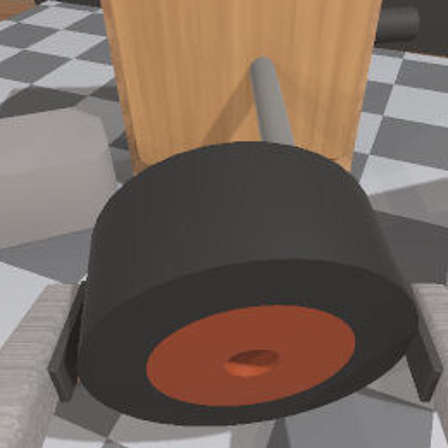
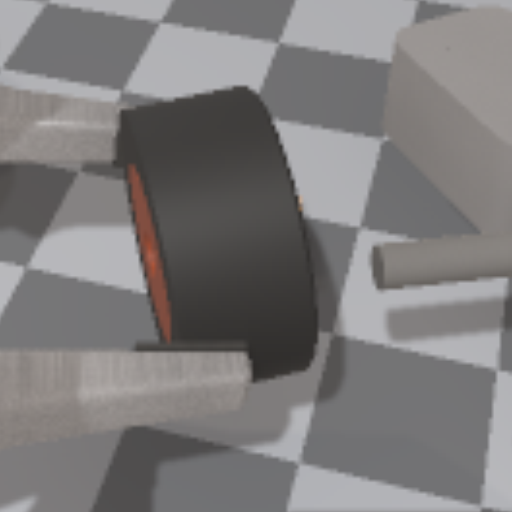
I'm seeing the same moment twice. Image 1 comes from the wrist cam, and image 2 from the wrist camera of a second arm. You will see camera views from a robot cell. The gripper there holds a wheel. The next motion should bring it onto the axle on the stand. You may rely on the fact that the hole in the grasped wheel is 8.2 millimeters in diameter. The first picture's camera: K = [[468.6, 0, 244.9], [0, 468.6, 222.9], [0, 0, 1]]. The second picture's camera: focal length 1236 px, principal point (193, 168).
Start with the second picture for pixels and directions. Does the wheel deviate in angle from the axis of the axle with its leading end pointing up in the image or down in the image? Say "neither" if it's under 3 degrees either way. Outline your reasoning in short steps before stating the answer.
Leading end at (274, 226)
20 mm back along its center line: (158, 252)
If it were straight, that would be at (156, 238)
The difference has a component of 13.9 px down in the image
At about 6.12 px/mm, that's 13.9 / 6.12 = 2.3 mm
Its rear end leans asin(2.3 / 20) = 7° that way, so its leading end points up in the image
So: up

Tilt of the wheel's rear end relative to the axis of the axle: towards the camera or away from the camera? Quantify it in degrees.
away, 1 degree

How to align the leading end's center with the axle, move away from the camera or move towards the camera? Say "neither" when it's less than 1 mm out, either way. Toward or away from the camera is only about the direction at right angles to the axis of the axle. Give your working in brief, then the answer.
The second picture: leading end at (274, 226), axle at (377, 267)
The first picture: leading end at (235, 249), axle at (288, 197)
Let g be the gap along the axis, d the offset away from the second picture's camera, and s the offset downward in the second picture
s ≈ -8.3 mm
In the second picture it looks 16.1 mm out along the axis: 0.96 g + 0.28 d + 0.01 s = 16.1
In the first picture it looks -11.0 mm across the axis (right is positive): -0.85 d + 0.52 s = -11.0
Solving: g = 14.6 mm, d = 7.9 mm
So: towards
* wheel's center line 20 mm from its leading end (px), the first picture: (251, 354)
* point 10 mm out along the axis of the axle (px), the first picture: (296, 231)
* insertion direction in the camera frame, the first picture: [-0.06, -0.67, 0.74]
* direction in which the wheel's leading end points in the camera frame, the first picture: [-0.13, -0.73, 0.67]
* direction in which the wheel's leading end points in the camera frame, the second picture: [0.97, -0.20, 0.13]
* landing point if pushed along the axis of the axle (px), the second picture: (359, 218)
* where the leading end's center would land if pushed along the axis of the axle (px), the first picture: (231, 197)

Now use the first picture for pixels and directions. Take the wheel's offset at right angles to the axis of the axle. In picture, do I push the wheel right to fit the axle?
Yes

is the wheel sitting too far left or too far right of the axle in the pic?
too far left
